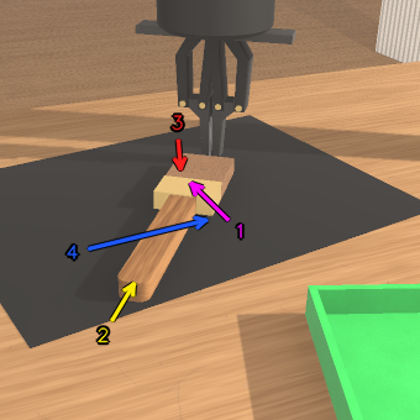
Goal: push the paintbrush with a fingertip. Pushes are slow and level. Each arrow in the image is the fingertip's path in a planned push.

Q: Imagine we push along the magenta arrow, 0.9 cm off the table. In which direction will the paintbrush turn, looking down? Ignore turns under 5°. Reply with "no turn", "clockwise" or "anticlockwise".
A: anticlockwise
